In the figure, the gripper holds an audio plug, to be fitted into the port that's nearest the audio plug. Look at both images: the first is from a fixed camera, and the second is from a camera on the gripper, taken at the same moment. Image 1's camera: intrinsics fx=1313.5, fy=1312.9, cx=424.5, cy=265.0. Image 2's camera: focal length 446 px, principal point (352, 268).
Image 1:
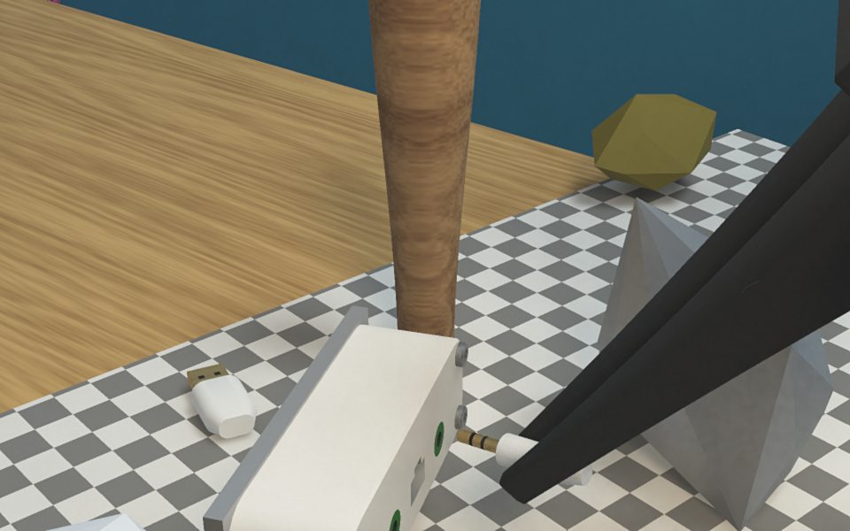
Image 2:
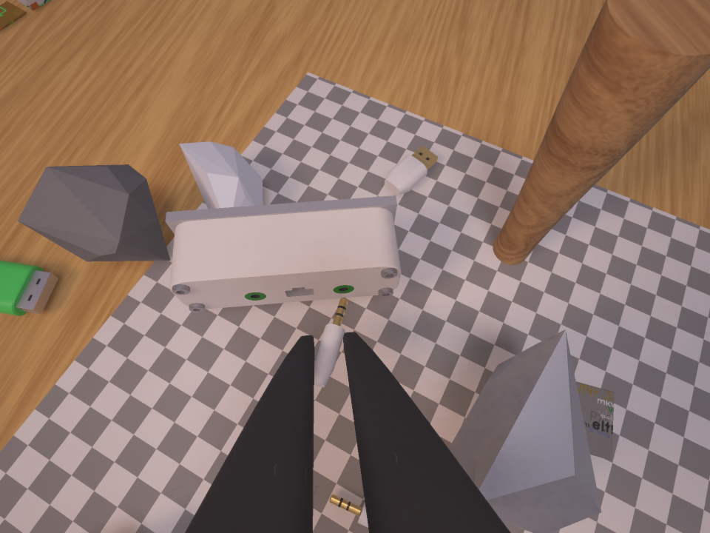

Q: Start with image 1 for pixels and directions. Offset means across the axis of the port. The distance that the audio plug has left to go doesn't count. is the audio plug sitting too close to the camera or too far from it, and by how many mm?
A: too close to the camera, 1 mm

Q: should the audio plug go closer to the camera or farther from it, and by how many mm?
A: farther from the camera, 1 mm

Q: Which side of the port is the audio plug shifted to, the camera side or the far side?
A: The camera side, 1 mm.

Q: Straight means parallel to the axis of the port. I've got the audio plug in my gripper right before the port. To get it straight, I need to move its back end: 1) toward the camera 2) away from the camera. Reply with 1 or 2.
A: 2

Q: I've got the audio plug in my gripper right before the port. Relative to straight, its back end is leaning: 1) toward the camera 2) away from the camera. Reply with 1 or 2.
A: 1

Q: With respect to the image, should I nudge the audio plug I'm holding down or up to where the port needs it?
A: down

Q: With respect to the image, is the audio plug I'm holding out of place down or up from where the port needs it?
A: up

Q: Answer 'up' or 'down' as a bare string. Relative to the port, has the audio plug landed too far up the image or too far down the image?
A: up

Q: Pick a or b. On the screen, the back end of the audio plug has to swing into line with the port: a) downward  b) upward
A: b
